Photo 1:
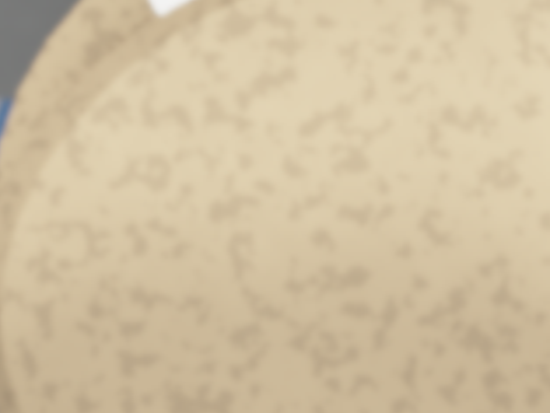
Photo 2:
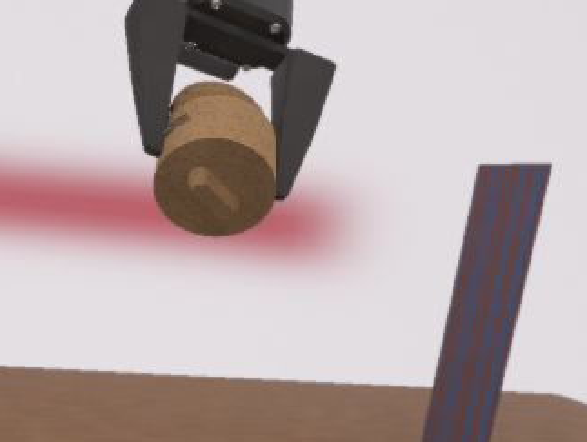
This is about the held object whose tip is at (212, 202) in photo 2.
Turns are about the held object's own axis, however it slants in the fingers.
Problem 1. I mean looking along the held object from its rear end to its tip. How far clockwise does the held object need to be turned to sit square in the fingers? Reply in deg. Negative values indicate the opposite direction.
+24
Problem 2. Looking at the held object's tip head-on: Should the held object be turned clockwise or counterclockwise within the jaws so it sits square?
counterclockwise
